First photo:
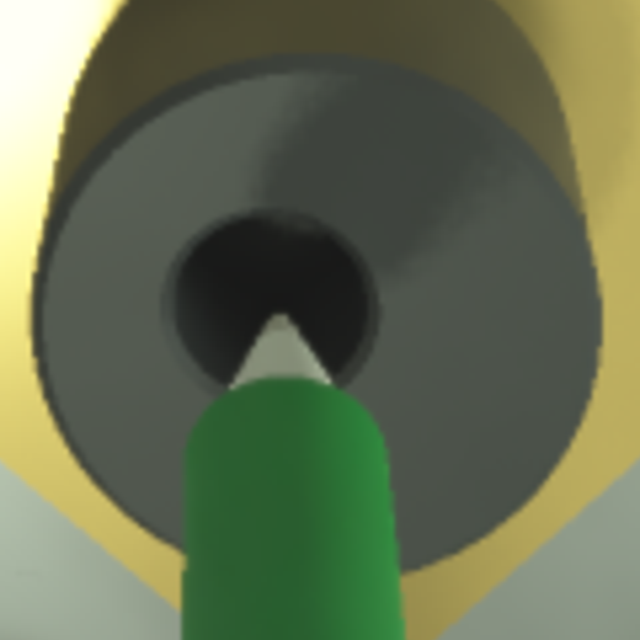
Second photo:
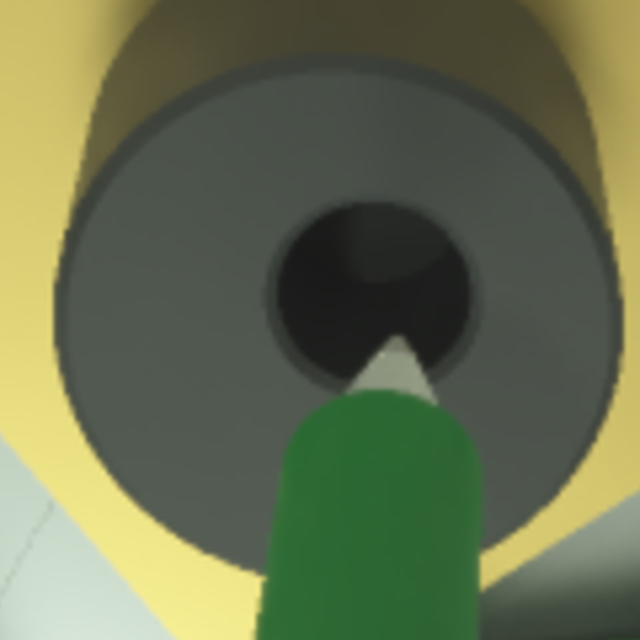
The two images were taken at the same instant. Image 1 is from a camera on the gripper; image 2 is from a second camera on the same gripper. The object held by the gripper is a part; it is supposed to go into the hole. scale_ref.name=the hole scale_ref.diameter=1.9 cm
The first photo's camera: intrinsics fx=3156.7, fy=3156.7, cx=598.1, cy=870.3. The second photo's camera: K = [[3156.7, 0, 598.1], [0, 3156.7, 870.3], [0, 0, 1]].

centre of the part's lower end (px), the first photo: (278, 323)
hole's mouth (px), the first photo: (270, 312)
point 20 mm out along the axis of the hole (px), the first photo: (268, 397)
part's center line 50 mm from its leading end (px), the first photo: (291, 590)
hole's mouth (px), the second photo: (374, 299)
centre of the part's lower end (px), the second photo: (397, 345)
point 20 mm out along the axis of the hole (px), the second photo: (374, 382)
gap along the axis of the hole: 8.2 mm
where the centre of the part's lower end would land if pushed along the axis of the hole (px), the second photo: (397, 312)
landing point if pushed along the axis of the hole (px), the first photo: (279, 289)

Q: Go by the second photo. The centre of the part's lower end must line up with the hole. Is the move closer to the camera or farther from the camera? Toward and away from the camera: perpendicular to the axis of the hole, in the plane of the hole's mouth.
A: closer

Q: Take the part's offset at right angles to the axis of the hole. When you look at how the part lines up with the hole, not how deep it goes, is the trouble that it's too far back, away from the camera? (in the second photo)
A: Yes

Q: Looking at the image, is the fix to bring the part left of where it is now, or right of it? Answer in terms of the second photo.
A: The fix is to bring it left.

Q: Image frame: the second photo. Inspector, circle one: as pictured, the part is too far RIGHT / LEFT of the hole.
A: Right

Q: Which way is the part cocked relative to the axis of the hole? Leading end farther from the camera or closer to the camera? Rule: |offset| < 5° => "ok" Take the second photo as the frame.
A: ok
